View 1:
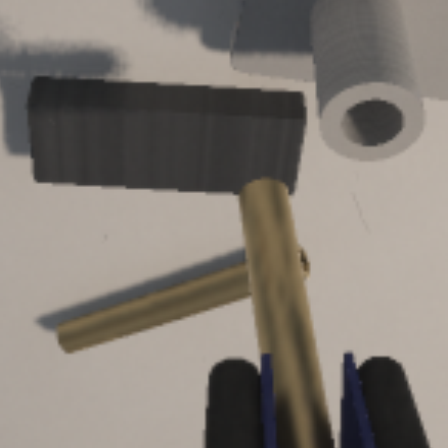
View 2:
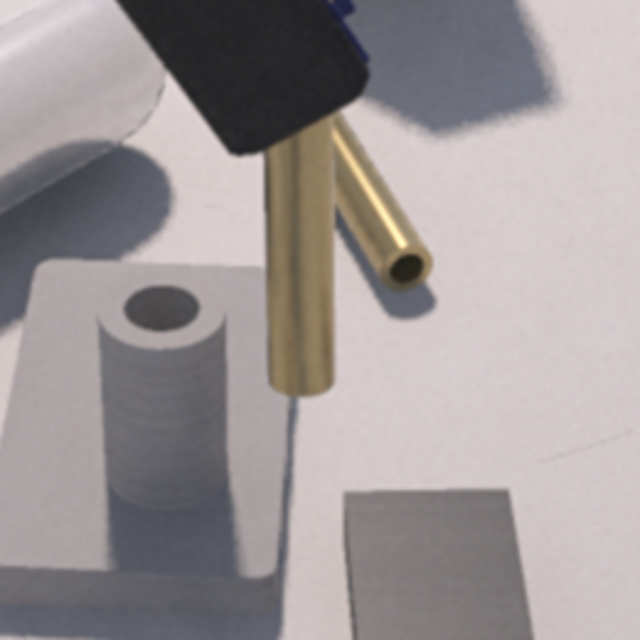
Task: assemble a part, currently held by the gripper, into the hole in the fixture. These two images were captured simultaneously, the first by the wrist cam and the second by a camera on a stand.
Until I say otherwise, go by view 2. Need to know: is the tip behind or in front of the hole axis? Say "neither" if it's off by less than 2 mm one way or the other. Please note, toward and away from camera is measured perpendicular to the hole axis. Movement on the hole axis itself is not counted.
in front

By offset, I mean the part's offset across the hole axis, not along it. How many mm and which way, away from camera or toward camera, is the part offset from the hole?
16.1 mm toward the camera.

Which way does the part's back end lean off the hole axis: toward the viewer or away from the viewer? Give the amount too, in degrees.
6° away

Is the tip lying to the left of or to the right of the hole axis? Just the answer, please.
right

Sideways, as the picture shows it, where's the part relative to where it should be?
Too far right

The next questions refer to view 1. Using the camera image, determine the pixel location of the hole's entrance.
[372, 123]

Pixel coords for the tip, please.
[263, 196]

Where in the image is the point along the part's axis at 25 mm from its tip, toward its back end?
[281, 308]

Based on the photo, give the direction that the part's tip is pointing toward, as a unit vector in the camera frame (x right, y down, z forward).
[-0.10, -0.66, 0.74]

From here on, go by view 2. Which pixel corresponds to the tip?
[301, 378]

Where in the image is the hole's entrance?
[161, 308]

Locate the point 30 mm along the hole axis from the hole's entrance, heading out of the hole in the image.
[156, 128]

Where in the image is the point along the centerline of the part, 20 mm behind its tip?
[299, 249]

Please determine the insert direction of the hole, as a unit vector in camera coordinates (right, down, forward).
[0.05, 0.83, 0.56]

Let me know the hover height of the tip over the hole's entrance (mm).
0.6

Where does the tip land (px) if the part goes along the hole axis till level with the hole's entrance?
[301, 382]

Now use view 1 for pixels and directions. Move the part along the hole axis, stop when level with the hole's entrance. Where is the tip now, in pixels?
[263, 194]

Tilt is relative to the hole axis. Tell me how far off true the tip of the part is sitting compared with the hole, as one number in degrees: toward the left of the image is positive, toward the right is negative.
6°

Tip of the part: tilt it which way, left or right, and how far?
6° to the right
